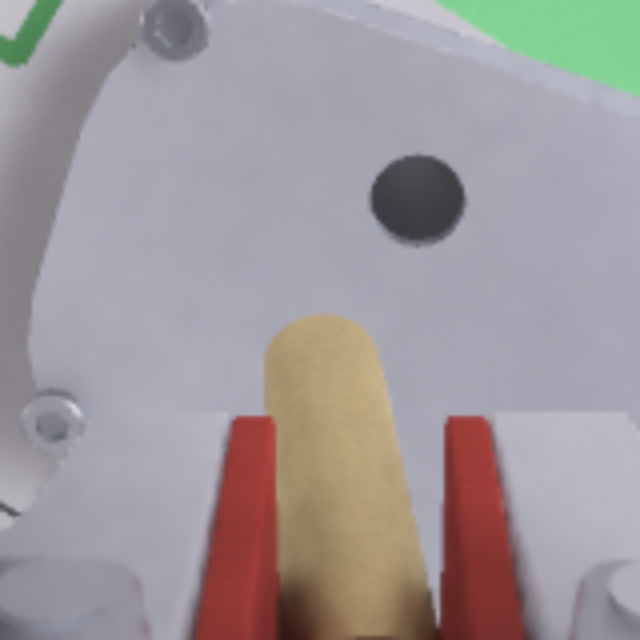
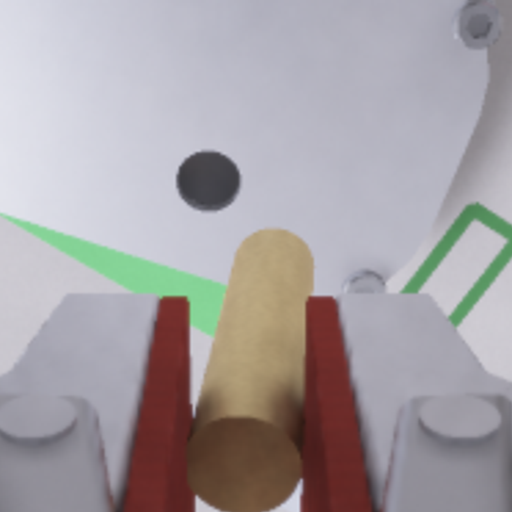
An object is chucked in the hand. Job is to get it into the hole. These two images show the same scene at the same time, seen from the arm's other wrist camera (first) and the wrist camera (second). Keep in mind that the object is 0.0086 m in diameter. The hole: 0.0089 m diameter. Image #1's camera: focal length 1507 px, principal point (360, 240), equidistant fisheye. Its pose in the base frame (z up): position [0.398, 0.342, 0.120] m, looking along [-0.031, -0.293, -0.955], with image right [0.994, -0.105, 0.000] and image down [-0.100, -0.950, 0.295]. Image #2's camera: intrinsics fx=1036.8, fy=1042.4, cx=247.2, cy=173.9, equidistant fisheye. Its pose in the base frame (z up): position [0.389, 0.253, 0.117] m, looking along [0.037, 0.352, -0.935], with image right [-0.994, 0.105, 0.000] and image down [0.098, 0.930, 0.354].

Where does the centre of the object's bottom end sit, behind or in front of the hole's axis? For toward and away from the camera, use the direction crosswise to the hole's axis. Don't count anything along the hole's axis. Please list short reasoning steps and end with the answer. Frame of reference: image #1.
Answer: Image #1: leading end at (321, 367), hole at (417, 201)
Image #2: leading end at (273, 266), hole at (208, 181)
Let g be the gap along the axis, d the offset away from image #1's camera, and s the offset to the right in image #1
s ≈ -8.2 mm
In image #1 it looks 11.0 mm out along the axis: 0.27 g + 0.96 d + 0.1 s = 11.0
In image #2 it looks 8.2 mm out along the axis: 0.36 g - 0.92 d + 0.13 s = 8.2
Solving: g = 33.3 mm, d = 3.0 mm
So: behind
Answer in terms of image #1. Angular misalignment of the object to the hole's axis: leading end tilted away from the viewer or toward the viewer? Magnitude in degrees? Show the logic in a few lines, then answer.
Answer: If it were straight, the object would be seen about 22° from end-on
It's seen about 26° from end-on
Its back end leans 26 - 22 = 4° away from the viewer, so its leading end points toward the viewer
So: toward, 4 deg
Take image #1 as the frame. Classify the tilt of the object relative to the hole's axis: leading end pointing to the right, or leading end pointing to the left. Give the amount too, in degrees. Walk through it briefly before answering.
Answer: Leading end at (321, 367)
30 mm back along its center line: (354, 604)
If it were straight, that would be at (308, 574)
The difference has a component of 43.8 px to the right
At about 18.31 px/mm, that's 43.8 / 18.31 = 2.4 mm
Its back end leans asin(2.4 / 30) = 5° that way, so its leading end points to the left
So: left, 5 deg
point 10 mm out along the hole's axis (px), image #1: (421, 232)
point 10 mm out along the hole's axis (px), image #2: (205, 210)
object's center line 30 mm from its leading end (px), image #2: (251, 407)
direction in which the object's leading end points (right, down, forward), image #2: [0.08, -0.29, 0.95]
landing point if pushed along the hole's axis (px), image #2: (268, 159)
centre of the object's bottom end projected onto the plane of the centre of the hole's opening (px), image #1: (330, 234)
